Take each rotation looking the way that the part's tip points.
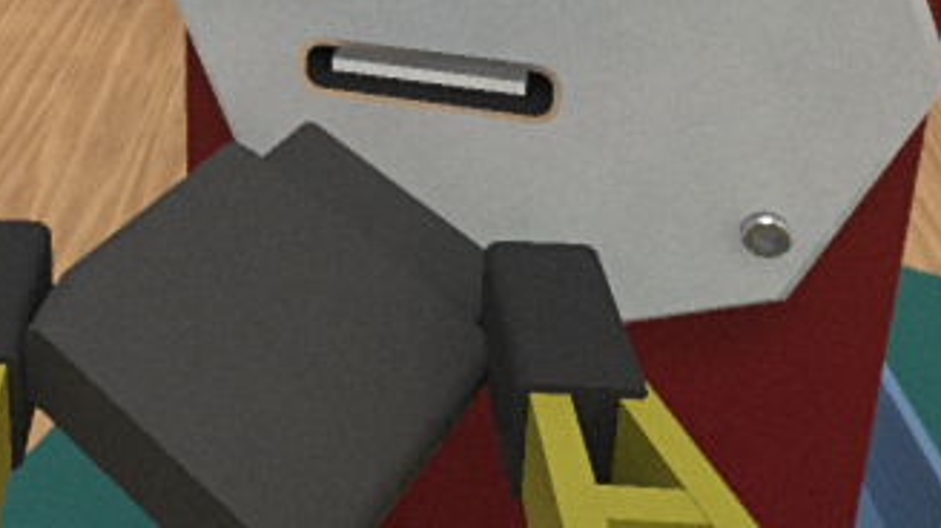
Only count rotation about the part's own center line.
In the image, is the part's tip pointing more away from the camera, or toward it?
Away
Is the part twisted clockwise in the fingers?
Yes
